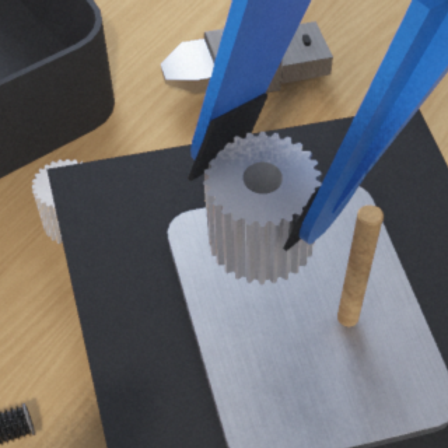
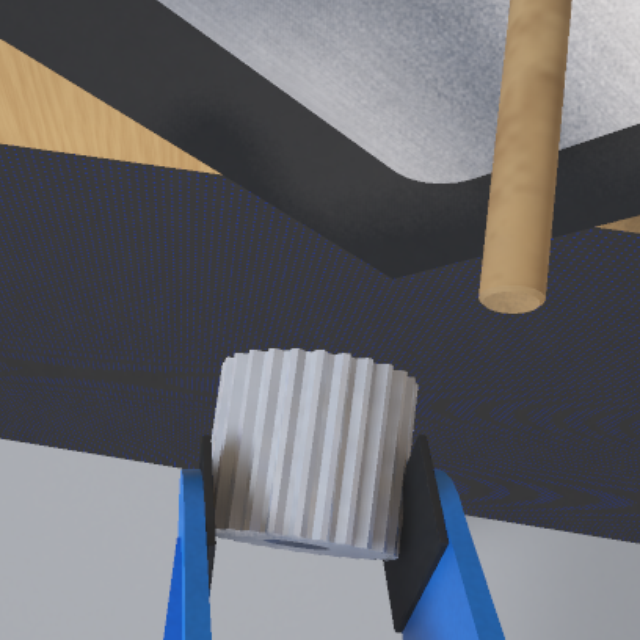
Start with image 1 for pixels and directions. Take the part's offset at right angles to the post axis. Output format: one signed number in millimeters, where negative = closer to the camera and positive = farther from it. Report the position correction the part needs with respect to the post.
14.9
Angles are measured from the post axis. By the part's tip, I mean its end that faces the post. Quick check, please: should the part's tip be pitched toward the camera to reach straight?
Yes
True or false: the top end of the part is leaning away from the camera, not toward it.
False
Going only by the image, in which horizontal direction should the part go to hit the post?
Rightward
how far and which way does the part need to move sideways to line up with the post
25.1 mm right
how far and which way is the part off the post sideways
25.1 mm left
